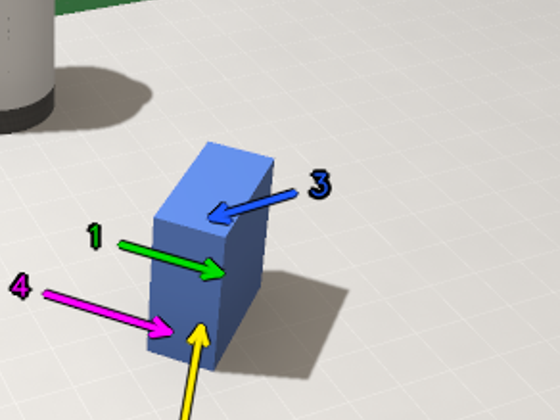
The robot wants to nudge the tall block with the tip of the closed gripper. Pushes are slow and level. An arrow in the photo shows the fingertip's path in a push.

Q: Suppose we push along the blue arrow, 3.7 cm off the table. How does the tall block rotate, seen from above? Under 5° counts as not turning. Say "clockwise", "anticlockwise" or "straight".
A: anticlockwise

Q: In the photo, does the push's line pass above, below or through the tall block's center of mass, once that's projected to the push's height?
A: Above it

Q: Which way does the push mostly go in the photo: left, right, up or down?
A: left

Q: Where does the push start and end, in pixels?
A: From (293, 193) to (211, 217)
